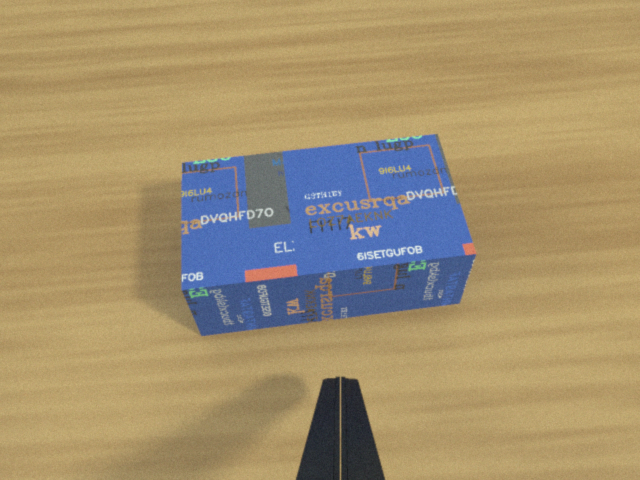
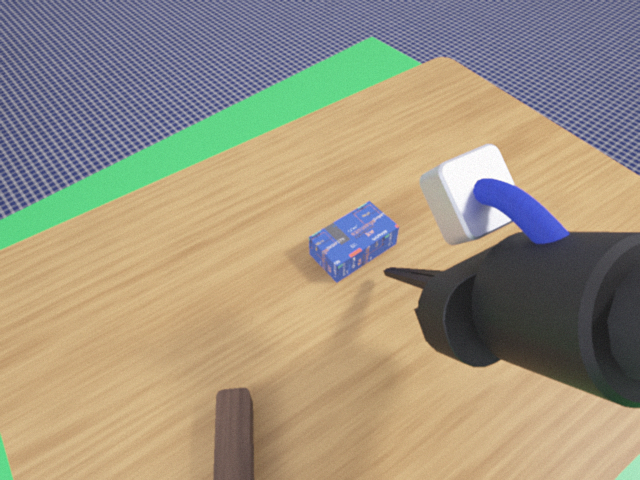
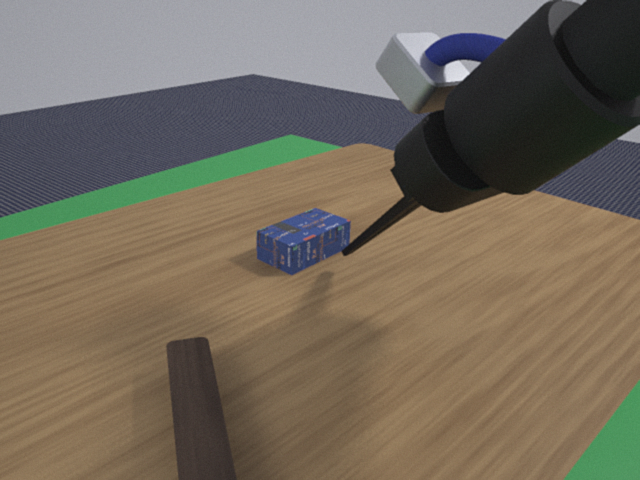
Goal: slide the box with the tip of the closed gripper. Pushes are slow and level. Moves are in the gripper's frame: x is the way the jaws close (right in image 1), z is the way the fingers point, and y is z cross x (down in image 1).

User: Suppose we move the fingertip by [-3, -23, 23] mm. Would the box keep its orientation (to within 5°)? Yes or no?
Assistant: Yes

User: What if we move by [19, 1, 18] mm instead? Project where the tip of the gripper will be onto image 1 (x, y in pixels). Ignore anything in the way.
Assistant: [419, 361]
